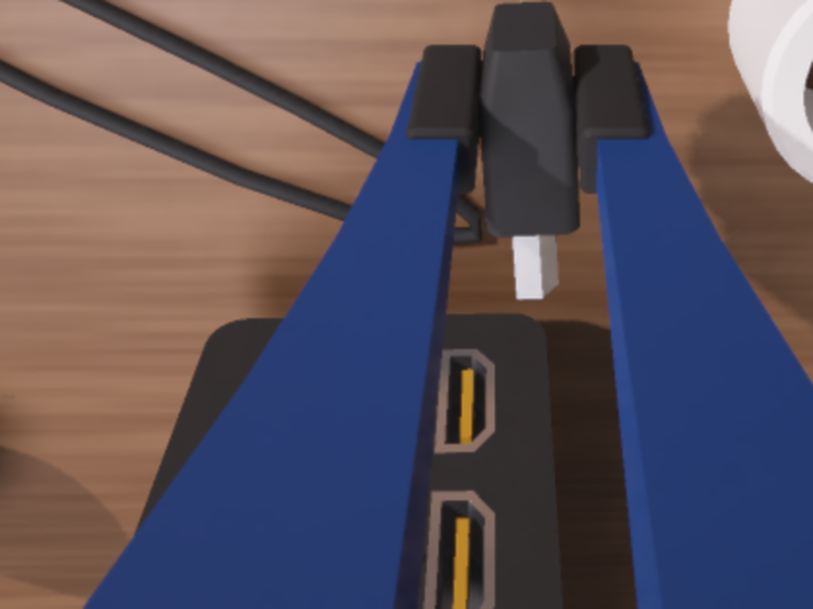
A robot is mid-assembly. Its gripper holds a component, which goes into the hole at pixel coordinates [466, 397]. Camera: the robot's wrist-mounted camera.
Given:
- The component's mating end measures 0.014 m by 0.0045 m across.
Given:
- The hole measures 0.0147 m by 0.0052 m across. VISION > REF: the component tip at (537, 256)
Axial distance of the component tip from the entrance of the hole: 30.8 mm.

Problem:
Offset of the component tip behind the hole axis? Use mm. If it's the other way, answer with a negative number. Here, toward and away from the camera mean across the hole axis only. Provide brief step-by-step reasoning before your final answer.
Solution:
Tip at (537, 256), hole at (466, 397)
Gap along the axis ≈ 30.8 mm
Pushed straight in, it lands at (536, 459)
Its miss has a component of 64.1 px toward the viewer
Scale that way ≈ 6.43 px/mm
Offset = 64.1 / 6.43 = 10.0 mm
Answer: -10.0

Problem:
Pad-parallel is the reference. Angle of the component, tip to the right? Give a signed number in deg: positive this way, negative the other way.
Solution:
3

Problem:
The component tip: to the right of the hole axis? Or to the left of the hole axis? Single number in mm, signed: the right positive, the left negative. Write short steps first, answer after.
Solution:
Tip at (537, 256), hole at (466, 397)
Gap along the axis ≈ 30.8 mm
Pushed straight in, it lands at (536, 459)
Its miss has a component of 69.1 px to the right
Scale that way ≈ 7.75 px/mm
Offset = 69.1 / 7.75 = 8.9 mm
Answer: 8.9

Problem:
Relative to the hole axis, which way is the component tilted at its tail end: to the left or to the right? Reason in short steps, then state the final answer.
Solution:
Tip at (537, 256)
20 mm back along its center line: (528, 103)
If it were straight, that would be at (538, 103)
The difference has a component of 9.8 px to the left
At about 9.32 px/mm, that's 9.8 / 9.32 = 1.1 mm
Its tail end leans asin(1.1 / 20) = 3° that way, so its tip points to the right
Answer: left
